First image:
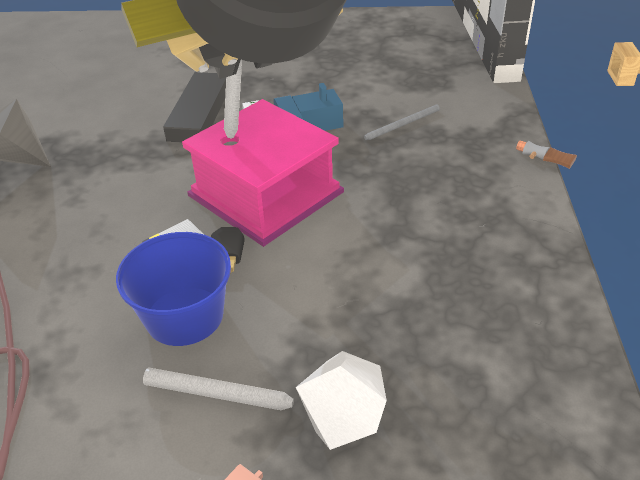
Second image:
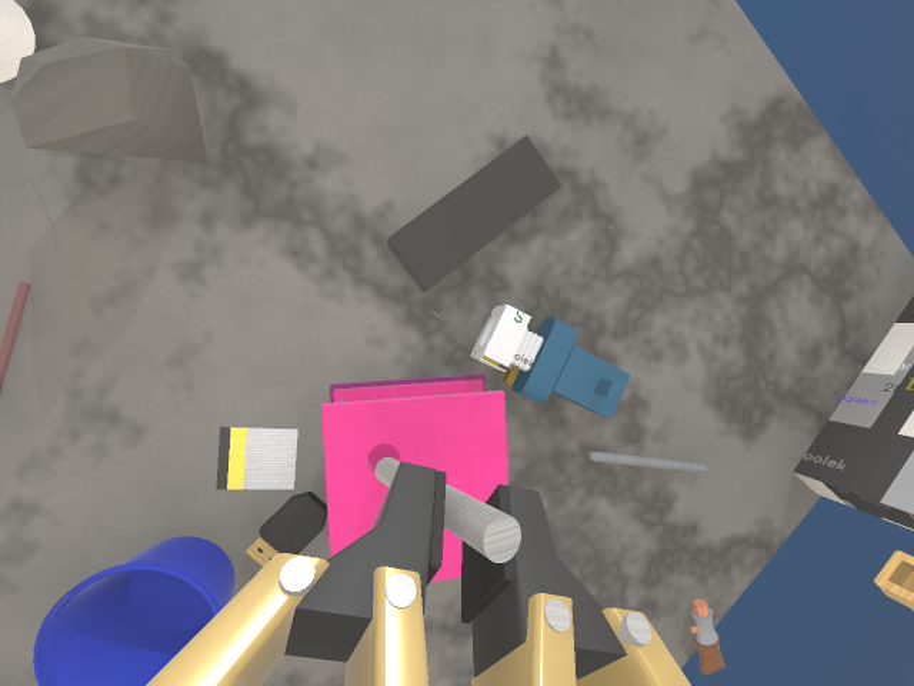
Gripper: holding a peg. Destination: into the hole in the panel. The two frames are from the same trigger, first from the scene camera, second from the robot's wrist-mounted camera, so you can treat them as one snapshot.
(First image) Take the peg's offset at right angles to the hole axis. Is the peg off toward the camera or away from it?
toward
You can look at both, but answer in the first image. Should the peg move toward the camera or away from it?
away
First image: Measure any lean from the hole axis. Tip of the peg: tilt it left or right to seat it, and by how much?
Right by 11°
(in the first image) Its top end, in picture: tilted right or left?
right
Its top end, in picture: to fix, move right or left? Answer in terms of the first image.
left
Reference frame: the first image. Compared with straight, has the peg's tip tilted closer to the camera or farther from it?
Closer to the camera.
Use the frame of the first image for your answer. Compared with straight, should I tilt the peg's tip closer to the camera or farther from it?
Farther from the camera.
